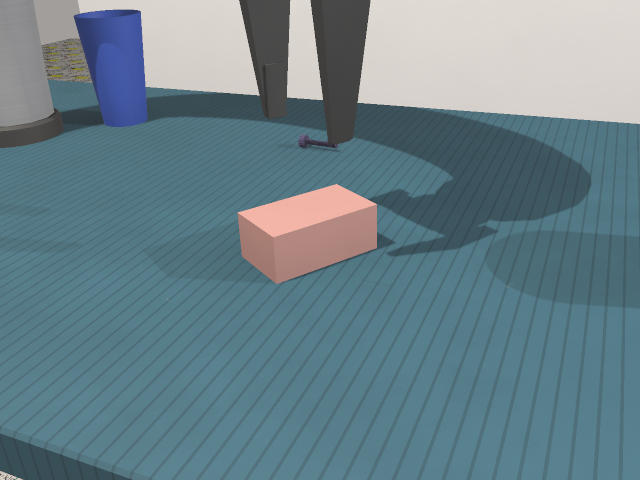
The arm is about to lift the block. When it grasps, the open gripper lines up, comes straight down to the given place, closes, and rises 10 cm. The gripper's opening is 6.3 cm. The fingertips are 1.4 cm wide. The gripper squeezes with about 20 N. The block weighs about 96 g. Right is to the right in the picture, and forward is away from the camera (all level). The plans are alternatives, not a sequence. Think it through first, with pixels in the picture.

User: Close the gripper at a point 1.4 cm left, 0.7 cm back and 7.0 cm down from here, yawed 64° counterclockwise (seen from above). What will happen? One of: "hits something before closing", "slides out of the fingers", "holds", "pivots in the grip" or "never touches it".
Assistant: Open fingertips: (240, 241) and (336, 231)
Their height above the table: 1.1 cm
Way in: a finger hits the block at (340, 207).
Answer: hits something before closing

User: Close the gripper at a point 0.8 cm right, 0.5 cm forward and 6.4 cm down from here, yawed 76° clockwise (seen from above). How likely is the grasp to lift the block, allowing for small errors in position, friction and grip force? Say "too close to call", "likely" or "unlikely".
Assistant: Open fingertips: (290, 236) and (351, 203)
Their height above the table: 1.7 cm
Way in: a finger hits the block at (280, 214).
Answer: unlikely

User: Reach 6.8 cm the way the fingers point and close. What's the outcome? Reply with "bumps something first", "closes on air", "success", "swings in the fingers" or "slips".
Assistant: Open fingertips: (284, 213) and (339, 246)
Their height above the table: 1.3 cm
Way in: clear.
The fingers overlap it by 1.9 cm from their tips.
Width at the pads: 4.4 cm
Once gripped, the pads press on it head-on.
Weight: about 96 g
Center of mass: (308, 230), 0.6 cm horizontally from the middle of where it's gripped
The pads can hold that.
Answer: success

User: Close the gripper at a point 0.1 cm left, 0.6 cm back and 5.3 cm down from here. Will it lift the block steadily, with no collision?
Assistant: Open fingertips: (281, 198) and (337, 229)
Their height above the table: 2.7 cm
Way in: clear.
The fingers overlap it by 0.4 cm from their tips.
Width at the pads: 4.4 cm
Once gripped, the pads press on it head-on.
Weight: about 96 g
Center of mass: (308, 230), 0.1 cm horizontally from the middle of where it's gripped
The pads can hold that.
Answer: Yes

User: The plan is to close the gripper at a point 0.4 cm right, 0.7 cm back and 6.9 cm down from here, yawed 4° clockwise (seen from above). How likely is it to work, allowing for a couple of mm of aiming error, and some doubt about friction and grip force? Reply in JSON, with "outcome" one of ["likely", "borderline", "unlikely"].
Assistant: Open fingertips: (292, 218) and (343, 253)
Their height above the table: 1.2 cm
Way in: clear.
The fingers overlap it by 2.0 cm from their tips.
Width at the pads: 4.4 cm
Once gripped, the pads press on it head-on.
Weight: about 96 g
Center of mass: (308, 230), 0.6 cm horizontally from the middle of where it's gripped
The pads can hold that.
Answer: {"outcome": "likely"}

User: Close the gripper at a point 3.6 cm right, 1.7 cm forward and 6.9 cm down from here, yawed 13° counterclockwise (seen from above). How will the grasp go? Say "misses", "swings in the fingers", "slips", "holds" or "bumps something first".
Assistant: Open fingertips: (328, 207) and (401, 230)
Their height above the table: 1.2 cm
Way in: clear.
The fingers overlap it by 2.0 cm from their tips.
They meet a corner or a slope.
That's too steep for friction to hold.
Answer: slips

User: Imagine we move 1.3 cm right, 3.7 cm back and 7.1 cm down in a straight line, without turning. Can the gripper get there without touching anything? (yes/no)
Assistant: Path of the gripper's tip: (305, 128) to (331, 259)
Height above the table: 8.1 cm to 1.0 cm
After 5.7 cm, a finger hits the block at (302, 200).
Answer: no

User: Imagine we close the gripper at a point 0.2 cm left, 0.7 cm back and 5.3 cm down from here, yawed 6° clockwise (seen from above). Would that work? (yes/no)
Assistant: Open fingertips: (283, 196) and (330, 230)
Their height above the table: 2.8 cm
Way in: clear.
The fingers overlap it by 0.3 cm from their tips.
Width at the pads: 4.5 cm
Once gripped, the pads press on it head-on.
Weight: about 96 g
Center of mass: (308, 230), 0.0 cm horizontally from the middle of where it's gripped
The pads can hold that.
Answer: yes
